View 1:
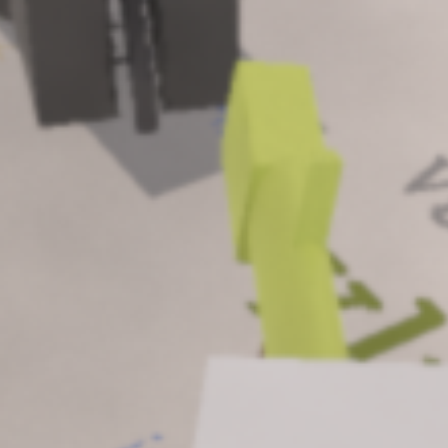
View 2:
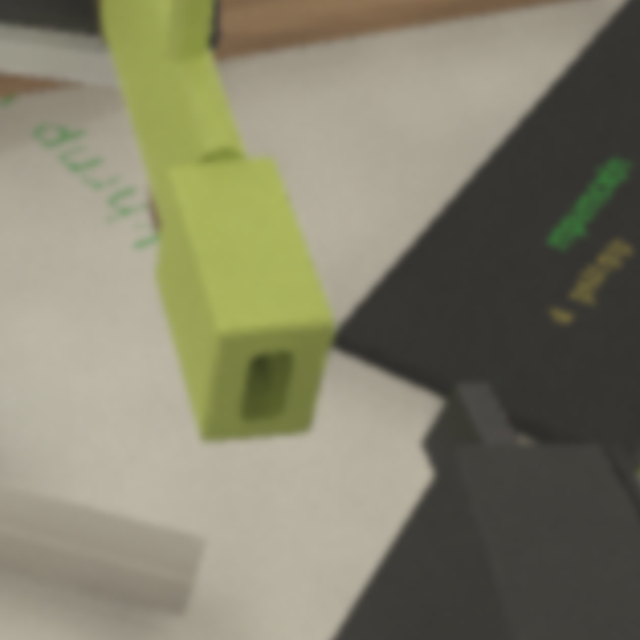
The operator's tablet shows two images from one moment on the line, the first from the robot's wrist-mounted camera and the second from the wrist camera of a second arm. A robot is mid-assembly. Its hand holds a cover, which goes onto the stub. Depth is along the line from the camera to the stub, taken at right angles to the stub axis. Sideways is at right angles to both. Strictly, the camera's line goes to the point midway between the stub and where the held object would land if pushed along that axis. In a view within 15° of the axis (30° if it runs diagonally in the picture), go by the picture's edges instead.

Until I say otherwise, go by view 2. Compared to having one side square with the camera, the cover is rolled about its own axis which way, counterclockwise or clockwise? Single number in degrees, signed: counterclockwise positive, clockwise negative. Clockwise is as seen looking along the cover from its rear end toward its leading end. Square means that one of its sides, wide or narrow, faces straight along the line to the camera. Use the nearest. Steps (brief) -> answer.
Across its leading end, its midline runs from (208, 392) to (324, 381)
Square to the camera, that would run from (209, 403) to (324, 370)
So it's rolled about 18° counterclockwise
Answer: +18
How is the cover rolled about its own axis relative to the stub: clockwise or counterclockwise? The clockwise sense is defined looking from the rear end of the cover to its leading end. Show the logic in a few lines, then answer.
Across its leading end, its midline runs from (208, 392) to (324, 381)
Matched to the stub, that would run from (210, 385) to (322, 388)
So it's rolled about 11° clockwise
Answer: Clockwise
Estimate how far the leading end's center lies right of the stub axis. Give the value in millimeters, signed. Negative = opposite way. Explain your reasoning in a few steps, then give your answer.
Leading end at (266, 387), stub at (454, 415)
Gap along the axis ≈ 2.2 mm
Pushed straight on, it lands at (276, 413)
Its miss has a component of 162.1 px left
Scale that way ≈ 18.75 px/mm
Offset = 162.1 / 18.75 = 8.6 mm
Answer: -8.6
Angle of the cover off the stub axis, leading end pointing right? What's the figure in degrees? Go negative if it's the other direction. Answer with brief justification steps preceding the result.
Leading end at (266, 387)
30 mm back along its center line: (167, 84)
If it were straight, that would be at (150, 89)
The difference has a component of 17.7 px right
At about 15.16 px/mm, that's 17.7 / 15.16 = 1.2 mm
Its rear end leans asin(1.2 / 30) = 2° that way, so its leading end points left
Answer: -2
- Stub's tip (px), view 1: (145, 108)
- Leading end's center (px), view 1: (264, 107)
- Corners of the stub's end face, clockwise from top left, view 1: (132, 83), (155, 81), (159, 132), (136, 135)
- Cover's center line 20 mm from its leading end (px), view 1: (288, 255)
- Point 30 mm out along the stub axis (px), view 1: (178, 344)
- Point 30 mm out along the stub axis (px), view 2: (305, 109)
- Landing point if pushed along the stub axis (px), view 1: (261, 93)
